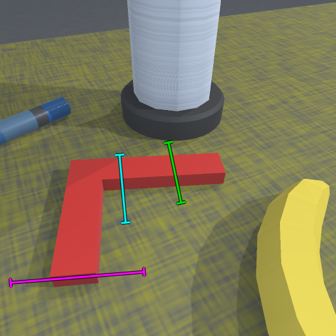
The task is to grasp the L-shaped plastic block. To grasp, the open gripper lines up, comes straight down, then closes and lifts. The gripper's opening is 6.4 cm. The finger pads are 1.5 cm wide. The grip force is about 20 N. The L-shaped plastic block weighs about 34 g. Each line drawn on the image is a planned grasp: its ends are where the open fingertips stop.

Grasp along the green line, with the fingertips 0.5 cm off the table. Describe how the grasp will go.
It's held firmly, and lifts cleanly.
